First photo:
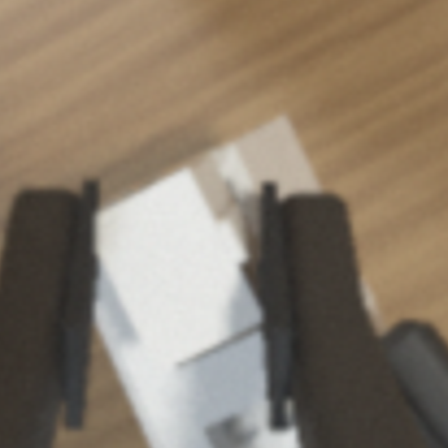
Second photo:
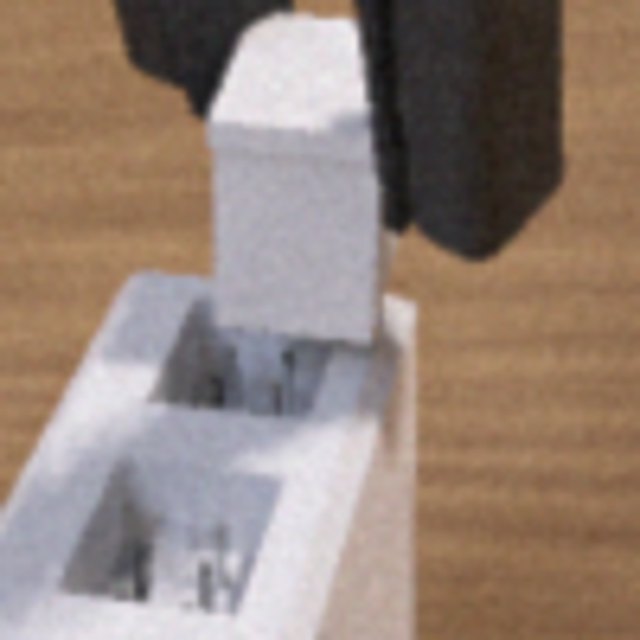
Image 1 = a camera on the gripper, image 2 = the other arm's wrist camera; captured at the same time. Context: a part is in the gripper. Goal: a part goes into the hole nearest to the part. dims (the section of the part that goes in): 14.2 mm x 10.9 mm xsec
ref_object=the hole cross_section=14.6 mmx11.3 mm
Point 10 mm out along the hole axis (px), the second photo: (246, 231)
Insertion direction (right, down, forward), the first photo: [0.21, 0.11, 0.97]

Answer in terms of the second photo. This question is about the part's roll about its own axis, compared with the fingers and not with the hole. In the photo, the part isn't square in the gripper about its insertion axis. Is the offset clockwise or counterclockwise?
Counterclockwise
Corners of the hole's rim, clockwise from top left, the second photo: (196, 295), (347, 311), (307, 421), (144, 402)
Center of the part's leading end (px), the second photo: (310, 281)

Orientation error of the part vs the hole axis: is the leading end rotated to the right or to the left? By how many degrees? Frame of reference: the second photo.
Left, 2°
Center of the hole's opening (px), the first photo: (193, 284)

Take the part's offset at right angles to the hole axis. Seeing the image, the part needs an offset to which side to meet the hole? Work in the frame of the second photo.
The left

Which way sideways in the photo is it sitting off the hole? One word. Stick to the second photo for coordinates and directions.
right
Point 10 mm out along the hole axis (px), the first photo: (174, 302)

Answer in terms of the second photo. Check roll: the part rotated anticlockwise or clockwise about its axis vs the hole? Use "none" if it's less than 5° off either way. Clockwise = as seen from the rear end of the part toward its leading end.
none
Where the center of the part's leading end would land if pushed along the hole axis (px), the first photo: (204, 231)
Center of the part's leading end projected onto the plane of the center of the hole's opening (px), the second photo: (310, 327)
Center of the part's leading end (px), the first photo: (197, 236)
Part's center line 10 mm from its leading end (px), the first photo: (183, 255)
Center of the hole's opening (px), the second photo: (249, 355)
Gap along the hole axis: 3.8 mm

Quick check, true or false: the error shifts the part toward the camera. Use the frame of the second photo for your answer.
False
